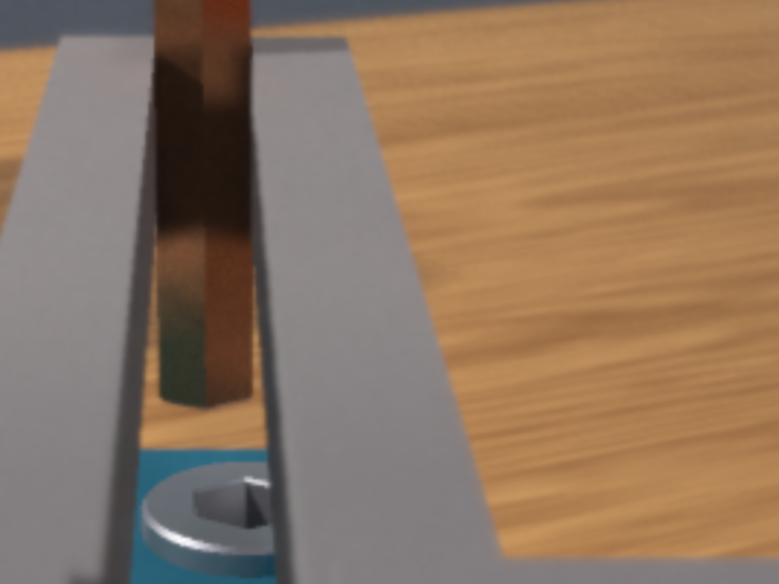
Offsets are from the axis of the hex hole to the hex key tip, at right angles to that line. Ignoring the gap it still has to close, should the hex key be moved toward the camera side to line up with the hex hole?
Yes
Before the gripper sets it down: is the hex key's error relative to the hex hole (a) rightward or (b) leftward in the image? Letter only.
b
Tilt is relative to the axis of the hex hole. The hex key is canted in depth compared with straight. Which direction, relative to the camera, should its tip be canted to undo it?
Toward the camera
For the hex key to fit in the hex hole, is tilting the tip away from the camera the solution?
No
